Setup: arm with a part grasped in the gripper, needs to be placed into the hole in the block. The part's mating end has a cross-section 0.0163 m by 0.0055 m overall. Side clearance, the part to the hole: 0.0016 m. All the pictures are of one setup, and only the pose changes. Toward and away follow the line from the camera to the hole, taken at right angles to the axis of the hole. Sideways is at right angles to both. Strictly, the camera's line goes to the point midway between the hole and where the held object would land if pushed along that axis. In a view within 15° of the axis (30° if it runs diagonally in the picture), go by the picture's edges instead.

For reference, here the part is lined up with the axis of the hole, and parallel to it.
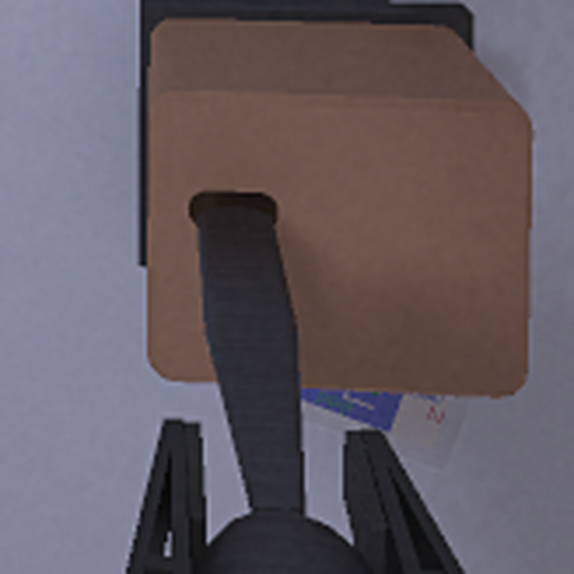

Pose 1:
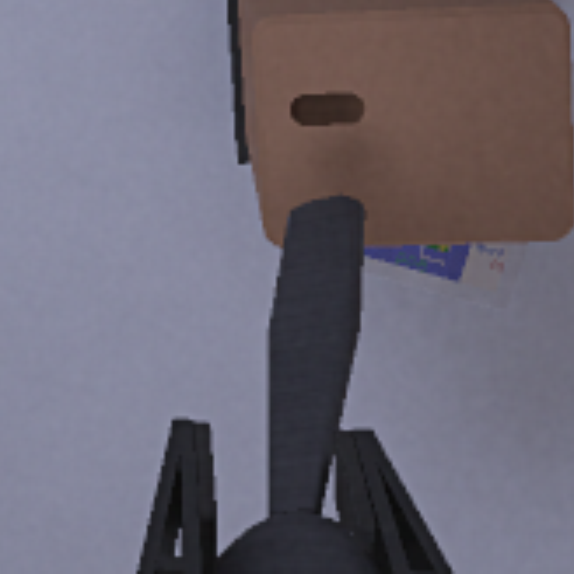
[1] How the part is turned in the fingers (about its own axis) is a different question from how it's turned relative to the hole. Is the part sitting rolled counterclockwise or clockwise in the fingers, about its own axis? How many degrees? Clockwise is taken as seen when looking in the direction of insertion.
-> 20° counterclockwise
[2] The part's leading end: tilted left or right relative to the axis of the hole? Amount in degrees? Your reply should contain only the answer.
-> 12° right
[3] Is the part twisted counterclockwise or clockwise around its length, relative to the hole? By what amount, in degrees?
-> 16° counterclockwise
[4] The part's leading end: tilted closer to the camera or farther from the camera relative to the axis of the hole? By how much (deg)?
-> 5° farther
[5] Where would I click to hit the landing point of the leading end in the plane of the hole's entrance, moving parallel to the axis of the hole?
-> (293, 93)

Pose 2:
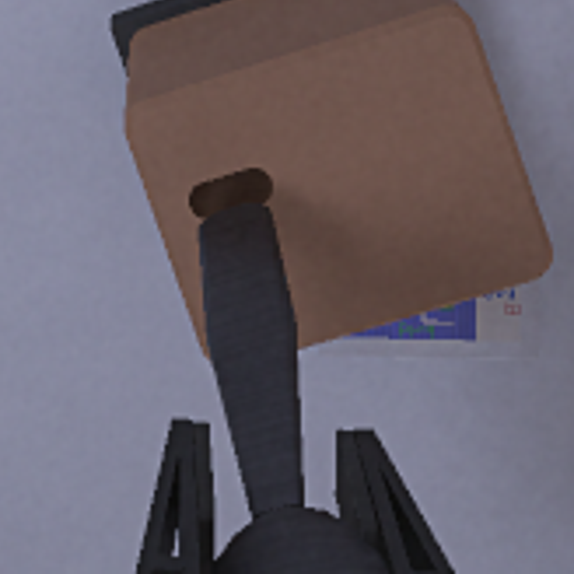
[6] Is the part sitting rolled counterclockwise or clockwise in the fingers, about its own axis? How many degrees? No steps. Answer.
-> 20° counterclockwise
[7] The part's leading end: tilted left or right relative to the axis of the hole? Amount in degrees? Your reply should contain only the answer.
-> 0°
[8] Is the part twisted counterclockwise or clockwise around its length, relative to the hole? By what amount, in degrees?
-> 0°
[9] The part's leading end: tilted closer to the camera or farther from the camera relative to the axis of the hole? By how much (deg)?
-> 1° farther
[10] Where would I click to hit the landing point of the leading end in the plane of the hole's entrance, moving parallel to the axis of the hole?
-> (230, 193)

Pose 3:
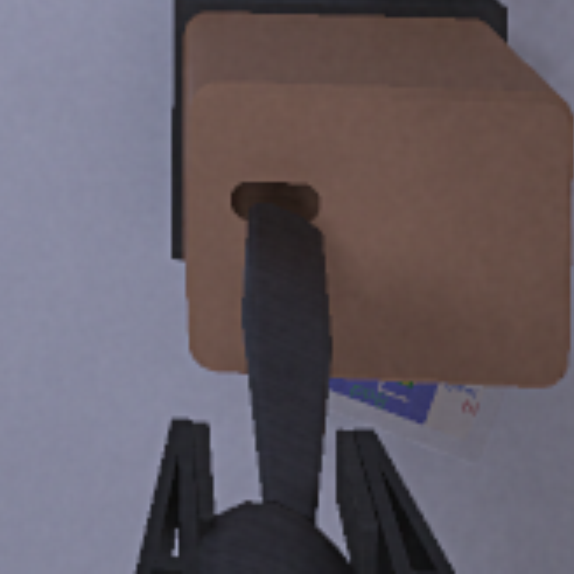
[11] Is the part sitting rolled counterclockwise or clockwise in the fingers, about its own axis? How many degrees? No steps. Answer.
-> 19° clockwise
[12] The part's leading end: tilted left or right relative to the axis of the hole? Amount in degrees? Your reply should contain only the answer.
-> 6° right
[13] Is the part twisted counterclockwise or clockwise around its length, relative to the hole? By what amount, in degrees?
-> 19° clockwise
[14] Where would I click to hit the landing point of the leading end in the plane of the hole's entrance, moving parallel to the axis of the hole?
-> (282, 209)

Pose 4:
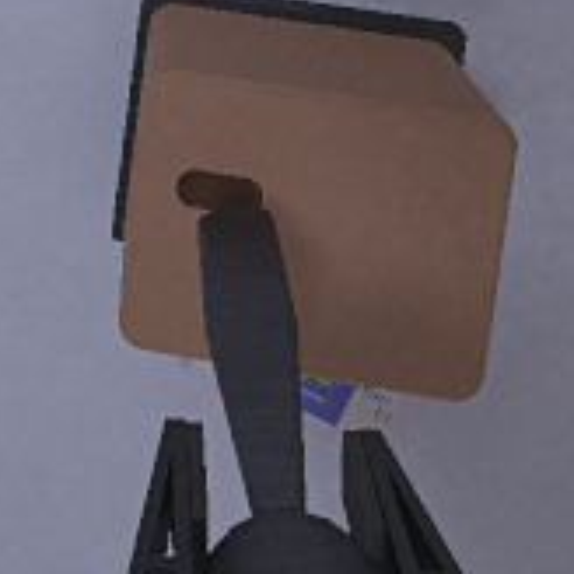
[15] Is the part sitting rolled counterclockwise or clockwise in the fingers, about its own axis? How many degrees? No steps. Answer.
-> 8° counterclockwise
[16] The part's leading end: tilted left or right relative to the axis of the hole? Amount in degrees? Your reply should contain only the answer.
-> 0°
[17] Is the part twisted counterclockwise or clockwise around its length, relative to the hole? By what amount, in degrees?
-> 15° counterclockwise
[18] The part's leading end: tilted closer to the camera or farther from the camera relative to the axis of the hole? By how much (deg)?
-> 0°
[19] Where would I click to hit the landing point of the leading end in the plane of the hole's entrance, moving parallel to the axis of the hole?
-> (231, 195)

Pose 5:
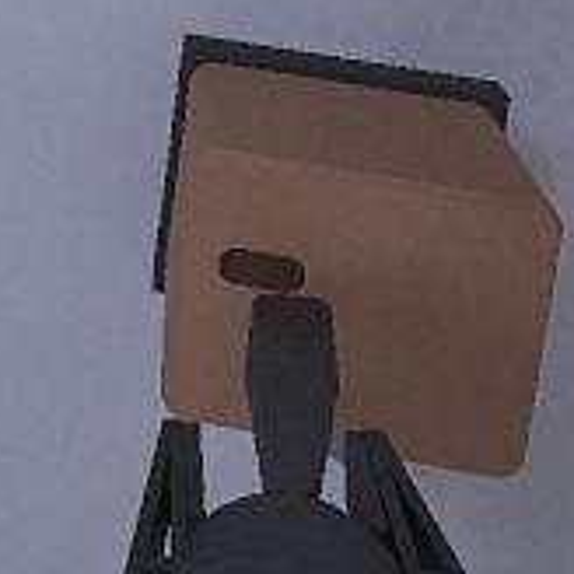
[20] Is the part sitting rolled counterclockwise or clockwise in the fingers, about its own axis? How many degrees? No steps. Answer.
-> 0°
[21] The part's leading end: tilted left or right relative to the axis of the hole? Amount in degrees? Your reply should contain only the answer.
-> 3° right
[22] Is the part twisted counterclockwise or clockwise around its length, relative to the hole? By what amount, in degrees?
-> 8° counterclockwise
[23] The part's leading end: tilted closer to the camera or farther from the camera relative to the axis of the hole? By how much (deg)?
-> 16° farther
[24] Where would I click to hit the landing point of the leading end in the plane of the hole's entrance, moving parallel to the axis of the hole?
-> (285, 270)

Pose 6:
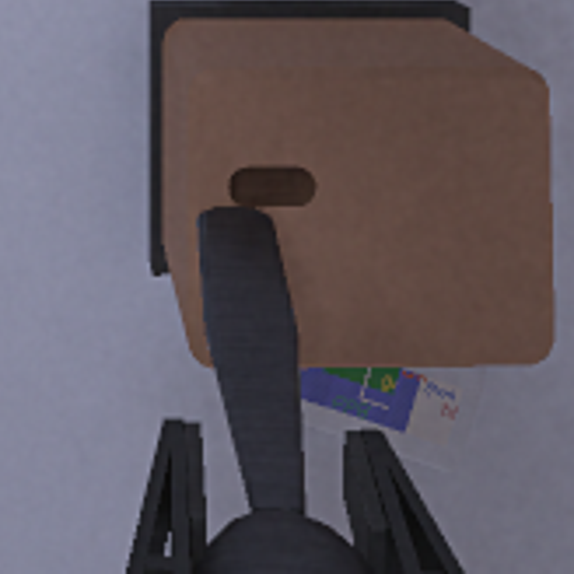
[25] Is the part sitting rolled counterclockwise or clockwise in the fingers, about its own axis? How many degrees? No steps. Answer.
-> 0°
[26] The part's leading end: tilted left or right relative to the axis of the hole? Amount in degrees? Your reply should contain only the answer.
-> 8° right
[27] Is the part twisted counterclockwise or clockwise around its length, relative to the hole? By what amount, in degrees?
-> 0°
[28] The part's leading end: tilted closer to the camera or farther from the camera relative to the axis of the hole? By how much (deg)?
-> 2° closer
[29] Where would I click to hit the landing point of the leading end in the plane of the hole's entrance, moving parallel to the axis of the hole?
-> (229, 205)

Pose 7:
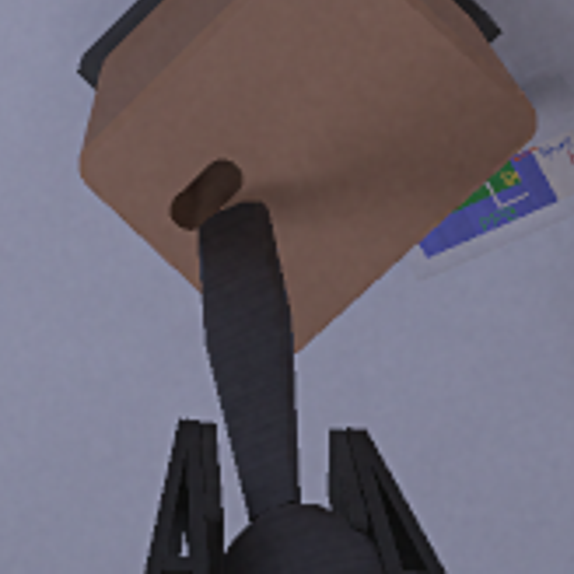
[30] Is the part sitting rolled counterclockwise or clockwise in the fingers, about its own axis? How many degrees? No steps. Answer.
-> 27° counterclockwise
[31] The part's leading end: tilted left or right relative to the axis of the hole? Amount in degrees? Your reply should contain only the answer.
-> 3° left
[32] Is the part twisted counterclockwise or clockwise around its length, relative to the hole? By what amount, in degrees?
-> 21° clockwise
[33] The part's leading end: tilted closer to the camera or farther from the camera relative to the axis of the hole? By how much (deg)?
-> 3° farther
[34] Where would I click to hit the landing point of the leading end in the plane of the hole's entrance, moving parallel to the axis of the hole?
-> (231, 204)
